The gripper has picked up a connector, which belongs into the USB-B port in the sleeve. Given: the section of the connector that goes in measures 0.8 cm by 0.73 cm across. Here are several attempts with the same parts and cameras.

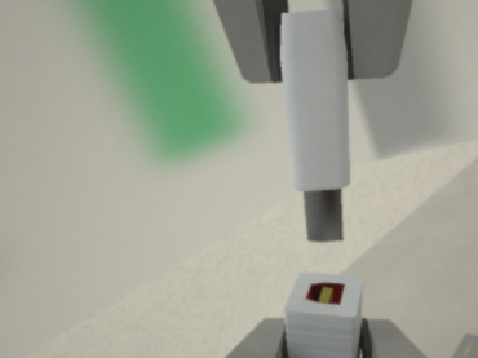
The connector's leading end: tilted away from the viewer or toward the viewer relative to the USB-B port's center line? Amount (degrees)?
away, 1°
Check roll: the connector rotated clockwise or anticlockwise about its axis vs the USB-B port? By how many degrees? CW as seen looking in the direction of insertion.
anticlockwise, 15°
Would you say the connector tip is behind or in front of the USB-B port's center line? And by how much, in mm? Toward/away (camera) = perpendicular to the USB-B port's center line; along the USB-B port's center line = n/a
behind, 2.1 mm
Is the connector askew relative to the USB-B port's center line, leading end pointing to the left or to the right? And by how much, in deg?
right, 2°
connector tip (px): (324, 234)
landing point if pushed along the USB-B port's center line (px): (325, 287)

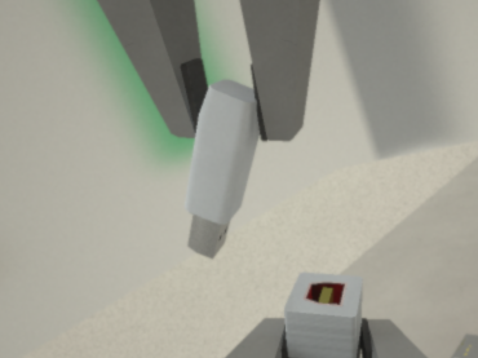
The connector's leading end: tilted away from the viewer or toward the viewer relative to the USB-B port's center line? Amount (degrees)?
away, 11°
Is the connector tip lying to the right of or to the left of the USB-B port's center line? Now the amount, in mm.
left, 27.2 mm
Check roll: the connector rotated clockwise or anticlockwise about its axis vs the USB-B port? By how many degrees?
anticlockwise, 1°
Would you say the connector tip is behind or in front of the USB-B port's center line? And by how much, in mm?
behind, 22.0 mm
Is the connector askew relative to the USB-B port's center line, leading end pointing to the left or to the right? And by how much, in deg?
left, 19°
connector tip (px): (205, 246)
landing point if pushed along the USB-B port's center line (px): (208, 260)

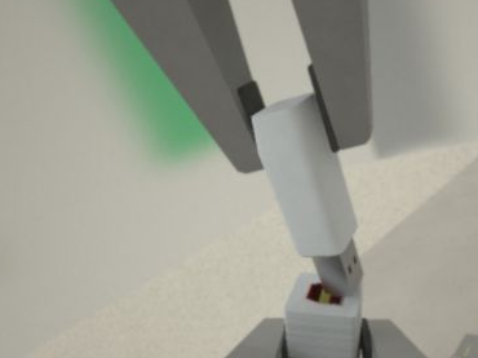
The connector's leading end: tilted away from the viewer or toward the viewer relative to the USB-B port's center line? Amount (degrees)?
away, 3°
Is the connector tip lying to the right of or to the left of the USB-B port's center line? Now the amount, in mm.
right, 4.2 mm
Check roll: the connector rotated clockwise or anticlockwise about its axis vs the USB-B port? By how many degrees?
clockwise, 12°
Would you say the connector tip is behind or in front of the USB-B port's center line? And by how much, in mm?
behind, 0.7 mm
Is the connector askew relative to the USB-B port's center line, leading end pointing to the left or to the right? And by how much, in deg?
right, 16°
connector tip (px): (343, 285)
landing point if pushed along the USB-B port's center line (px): (343, 290)

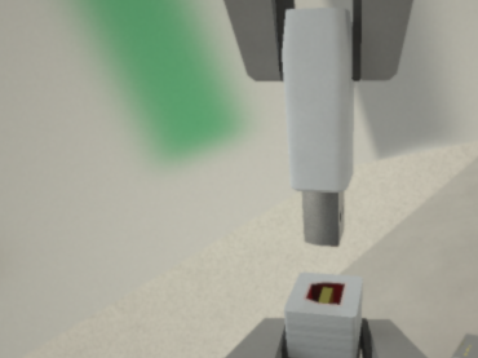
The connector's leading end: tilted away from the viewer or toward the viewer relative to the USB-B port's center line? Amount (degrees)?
0°
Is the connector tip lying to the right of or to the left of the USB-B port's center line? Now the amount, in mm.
0.0 mm
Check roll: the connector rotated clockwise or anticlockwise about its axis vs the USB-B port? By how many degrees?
0°
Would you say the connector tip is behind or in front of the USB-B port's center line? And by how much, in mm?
0.0 mm
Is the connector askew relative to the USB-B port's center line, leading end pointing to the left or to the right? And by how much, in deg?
0°
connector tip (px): (324, 237)
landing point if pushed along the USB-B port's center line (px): (325, 292)

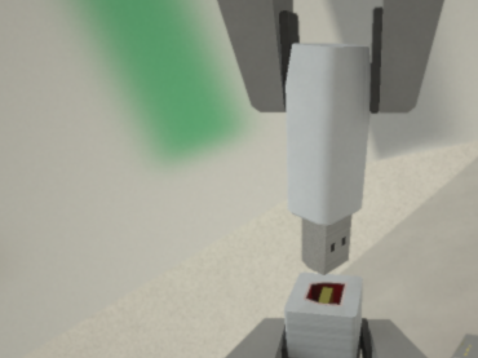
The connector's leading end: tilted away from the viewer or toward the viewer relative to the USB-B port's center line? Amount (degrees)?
away, 2°
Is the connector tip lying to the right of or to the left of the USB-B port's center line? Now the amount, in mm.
left, 0.3 mm
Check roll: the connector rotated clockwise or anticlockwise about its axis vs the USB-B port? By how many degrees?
clockwise, 30°
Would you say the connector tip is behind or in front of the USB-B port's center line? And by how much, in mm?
in front, 1.9 mm
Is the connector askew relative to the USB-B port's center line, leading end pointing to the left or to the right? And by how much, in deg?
left, 3°
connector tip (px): (323, 262)
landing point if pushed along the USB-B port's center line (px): (324, 297)

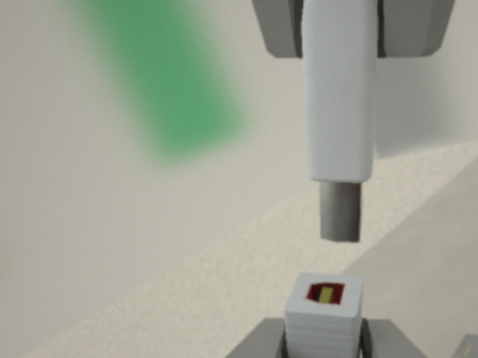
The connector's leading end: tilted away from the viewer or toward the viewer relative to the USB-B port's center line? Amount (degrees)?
0°
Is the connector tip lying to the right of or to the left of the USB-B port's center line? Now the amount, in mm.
right, 3.5 mm
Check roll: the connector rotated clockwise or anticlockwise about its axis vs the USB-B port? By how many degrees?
anticlockwise, 2°
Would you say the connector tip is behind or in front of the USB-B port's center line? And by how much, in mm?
in front, 5.8 mm
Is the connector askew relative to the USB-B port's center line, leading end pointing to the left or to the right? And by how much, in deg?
0°
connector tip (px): (341, 233)
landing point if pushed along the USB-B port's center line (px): (341, 307)

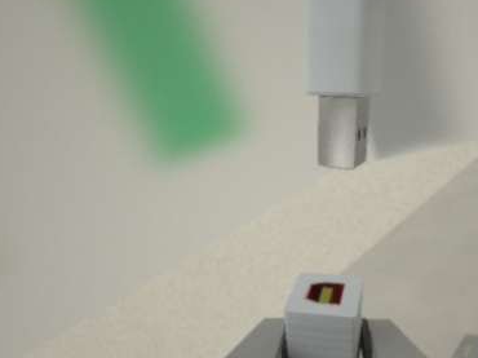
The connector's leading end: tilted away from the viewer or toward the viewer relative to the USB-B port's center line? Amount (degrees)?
toward, 4°
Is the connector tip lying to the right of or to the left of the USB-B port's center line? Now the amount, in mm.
right, 3.6 mm
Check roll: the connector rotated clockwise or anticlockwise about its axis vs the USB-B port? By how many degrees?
clockwise, 11°
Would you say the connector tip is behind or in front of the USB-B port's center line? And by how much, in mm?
in front, 1.2 mm
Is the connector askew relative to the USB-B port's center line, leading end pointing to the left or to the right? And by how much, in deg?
left, 2°
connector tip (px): (341, 164)
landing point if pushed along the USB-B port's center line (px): (341, 295)

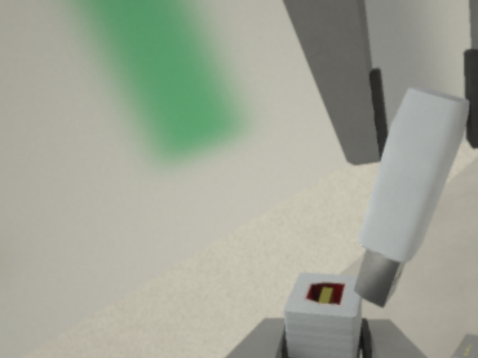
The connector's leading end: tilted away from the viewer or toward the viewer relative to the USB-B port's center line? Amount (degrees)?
away, 1°
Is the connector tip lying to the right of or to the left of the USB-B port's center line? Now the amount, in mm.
right, 10.5 mm
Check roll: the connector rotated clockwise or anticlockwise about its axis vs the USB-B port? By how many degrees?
clockwise, 17°
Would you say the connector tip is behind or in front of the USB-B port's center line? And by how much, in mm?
in front, 3.4 mm
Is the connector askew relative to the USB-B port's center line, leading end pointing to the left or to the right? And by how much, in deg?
left, 13°
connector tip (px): (373, 292)
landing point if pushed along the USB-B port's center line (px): (373, 302)
